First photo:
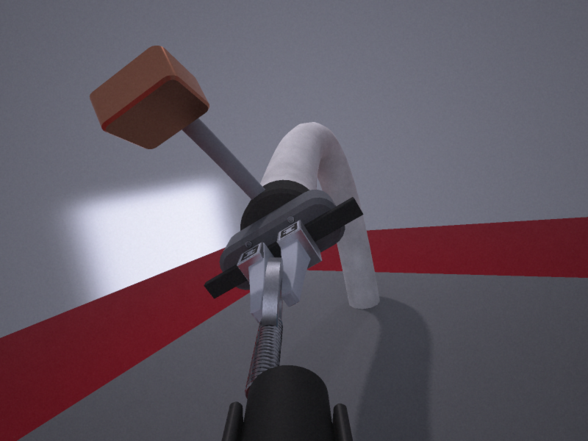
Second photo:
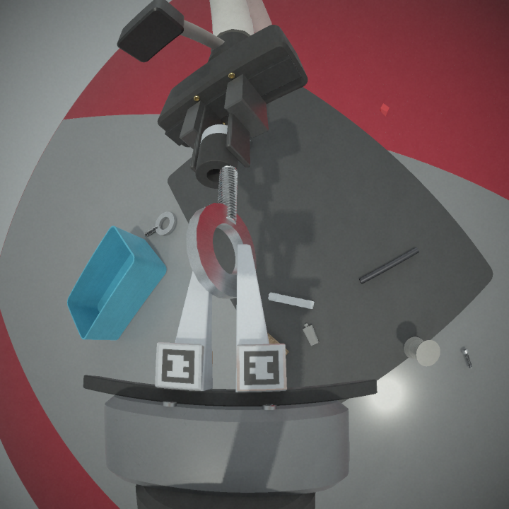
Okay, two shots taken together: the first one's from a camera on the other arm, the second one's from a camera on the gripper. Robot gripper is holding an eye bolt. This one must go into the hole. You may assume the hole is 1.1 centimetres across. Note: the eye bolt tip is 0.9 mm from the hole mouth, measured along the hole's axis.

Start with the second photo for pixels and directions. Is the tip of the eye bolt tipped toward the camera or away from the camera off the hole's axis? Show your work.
If it were straight, the eye bolt would be seen about 46° from end-on
It's seen about 48° from end-on
Its tail end leans 48 - 46 = 2° away from the camera, so its tip points toward the camera
So: Toward
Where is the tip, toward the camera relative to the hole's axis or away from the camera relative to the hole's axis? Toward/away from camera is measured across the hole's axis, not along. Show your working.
The second photo: tip at (228, 171), hole at (216, 175)
The first photo: tip at (260, 394), hole at (288, 396)
Let g be the gap along the axis, d the offset away from the second photo's camera, and s the offset to the right in the second photo
s ≈ 6.7 mm
In the second photo it looks -2.9 mm out along the axis: 0.73 g + 0.69 d - 0.02 s = -2.9
In the first photo it looks 0.2 mm out along the axis: 0.76 g - 0.49 d - 0.43 s = 0.2
Solving: g = 0.9 mm, d = -4.9 mm
So: Toward
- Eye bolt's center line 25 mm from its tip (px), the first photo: (269, 338)
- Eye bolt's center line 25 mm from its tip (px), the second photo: (226, 208)
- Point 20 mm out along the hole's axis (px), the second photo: (213, 203)
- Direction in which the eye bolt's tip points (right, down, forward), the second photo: [-0.01, -0.91, 0.41]
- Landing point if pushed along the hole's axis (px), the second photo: (228, 170)
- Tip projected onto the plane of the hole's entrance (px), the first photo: (260, 397)
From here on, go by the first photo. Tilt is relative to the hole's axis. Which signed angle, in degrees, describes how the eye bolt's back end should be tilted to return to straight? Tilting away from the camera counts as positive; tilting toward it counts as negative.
-2°
